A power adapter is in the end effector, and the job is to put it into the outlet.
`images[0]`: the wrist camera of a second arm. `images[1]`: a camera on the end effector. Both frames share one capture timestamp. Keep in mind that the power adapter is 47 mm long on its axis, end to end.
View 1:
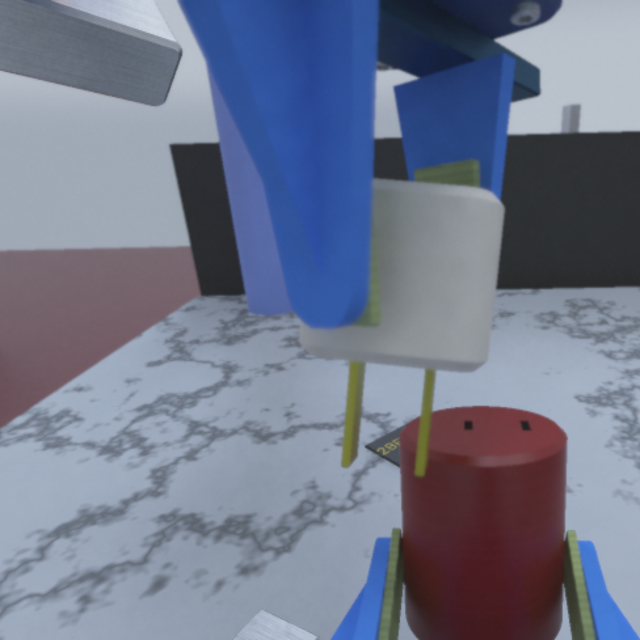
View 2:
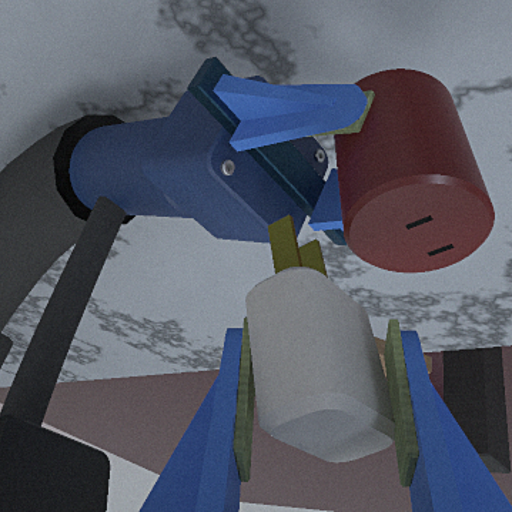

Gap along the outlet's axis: 1.2 mm
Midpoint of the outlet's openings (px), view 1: (496, 425)
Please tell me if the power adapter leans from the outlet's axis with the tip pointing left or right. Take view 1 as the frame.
Left
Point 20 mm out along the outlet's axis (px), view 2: (447, 307)
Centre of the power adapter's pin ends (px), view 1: (384, 467)
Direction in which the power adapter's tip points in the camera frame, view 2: [-0.12, -0.66, 0.74]
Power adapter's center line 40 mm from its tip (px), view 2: (326, 397)
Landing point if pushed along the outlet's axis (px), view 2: (293, 229)
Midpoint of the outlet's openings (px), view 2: (430, 236)
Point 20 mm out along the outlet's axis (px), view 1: (496, 336)
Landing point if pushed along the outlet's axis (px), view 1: (385, 473)
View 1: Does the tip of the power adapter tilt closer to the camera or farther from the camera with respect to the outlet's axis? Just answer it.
Closer
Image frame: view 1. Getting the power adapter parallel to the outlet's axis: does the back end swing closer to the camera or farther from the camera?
Closer
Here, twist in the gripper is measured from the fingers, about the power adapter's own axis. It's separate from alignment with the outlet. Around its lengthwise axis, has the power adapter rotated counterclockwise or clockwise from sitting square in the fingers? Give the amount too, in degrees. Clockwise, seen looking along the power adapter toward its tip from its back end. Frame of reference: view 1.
Counterclockwise, 30.8°
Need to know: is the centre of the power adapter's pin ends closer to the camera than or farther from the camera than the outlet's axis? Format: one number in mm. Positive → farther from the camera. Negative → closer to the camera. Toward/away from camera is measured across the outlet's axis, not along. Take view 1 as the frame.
-25.8
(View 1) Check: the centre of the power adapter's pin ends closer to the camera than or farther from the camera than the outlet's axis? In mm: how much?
Closer, 25.8 mm
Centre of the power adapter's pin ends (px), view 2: (293, 232)
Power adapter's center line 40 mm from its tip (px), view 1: (406, 236)
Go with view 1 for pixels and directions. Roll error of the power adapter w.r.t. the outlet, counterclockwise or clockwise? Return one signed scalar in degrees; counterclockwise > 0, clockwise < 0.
-0.5
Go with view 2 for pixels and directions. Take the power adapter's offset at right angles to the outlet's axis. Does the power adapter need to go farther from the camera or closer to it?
Farther from the camera, by 8.2 mm.
